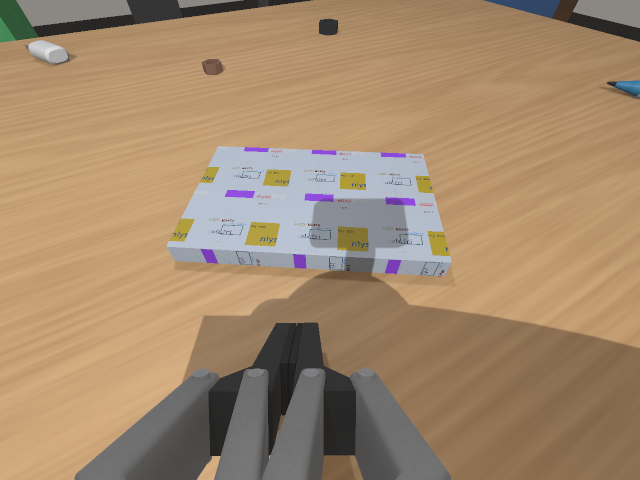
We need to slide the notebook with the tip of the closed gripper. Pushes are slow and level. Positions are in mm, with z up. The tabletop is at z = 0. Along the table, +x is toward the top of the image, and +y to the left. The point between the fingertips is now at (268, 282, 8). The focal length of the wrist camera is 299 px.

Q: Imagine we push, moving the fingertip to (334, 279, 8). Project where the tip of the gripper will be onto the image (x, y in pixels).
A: (308, 231)

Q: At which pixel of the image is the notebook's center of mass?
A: (313, 201)

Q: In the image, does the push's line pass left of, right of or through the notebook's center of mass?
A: Through it

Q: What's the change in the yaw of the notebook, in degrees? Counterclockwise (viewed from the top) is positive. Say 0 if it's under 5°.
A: 0
